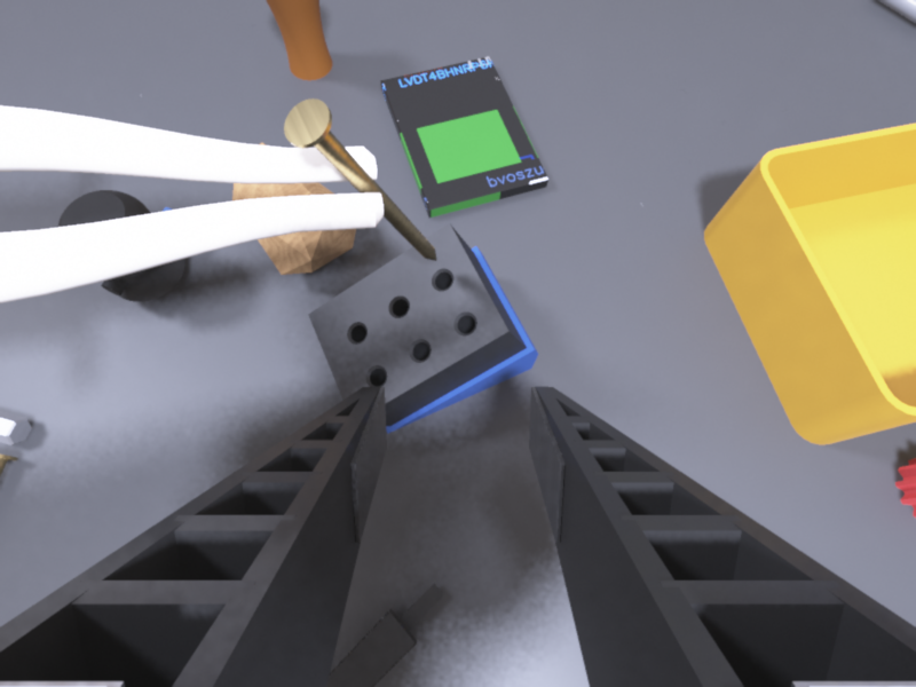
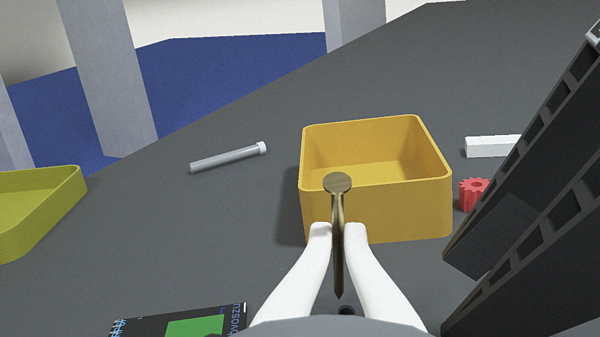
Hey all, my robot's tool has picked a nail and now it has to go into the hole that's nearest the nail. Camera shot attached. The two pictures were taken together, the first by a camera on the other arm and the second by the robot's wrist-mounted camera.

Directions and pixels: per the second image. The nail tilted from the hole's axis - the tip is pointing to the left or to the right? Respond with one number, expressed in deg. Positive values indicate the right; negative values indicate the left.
1
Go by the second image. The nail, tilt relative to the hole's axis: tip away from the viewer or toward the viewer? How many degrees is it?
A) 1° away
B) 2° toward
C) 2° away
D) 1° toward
B
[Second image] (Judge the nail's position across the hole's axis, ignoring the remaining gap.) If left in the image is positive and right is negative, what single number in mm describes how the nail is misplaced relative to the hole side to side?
+3.2 mm
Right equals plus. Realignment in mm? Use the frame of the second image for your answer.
3.2 mm
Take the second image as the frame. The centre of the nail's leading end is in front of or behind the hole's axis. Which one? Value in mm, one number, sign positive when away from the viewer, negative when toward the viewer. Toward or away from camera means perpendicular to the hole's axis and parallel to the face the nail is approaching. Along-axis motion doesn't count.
1.6
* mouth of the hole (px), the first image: (442, 279)
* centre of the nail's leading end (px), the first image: (435, 259)
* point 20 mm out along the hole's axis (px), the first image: (417, 258)
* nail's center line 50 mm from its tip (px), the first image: (356, 174)
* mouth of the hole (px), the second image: (346, 312)
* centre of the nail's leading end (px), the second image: (338, 298)
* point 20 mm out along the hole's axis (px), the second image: (347, 287)
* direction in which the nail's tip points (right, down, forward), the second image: [0.06, 0.71, 0.70]
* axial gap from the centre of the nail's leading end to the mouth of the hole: 8.5 mm
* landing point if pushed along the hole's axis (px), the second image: (338, 309)
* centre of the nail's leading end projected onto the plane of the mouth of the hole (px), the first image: (445, 269)
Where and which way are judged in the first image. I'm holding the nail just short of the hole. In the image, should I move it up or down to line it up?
down
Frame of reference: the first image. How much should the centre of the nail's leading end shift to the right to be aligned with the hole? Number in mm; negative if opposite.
-1.0
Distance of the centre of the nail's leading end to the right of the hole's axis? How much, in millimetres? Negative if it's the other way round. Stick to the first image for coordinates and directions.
1.0
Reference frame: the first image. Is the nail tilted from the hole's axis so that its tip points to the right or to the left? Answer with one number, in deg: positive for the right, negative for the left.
-1
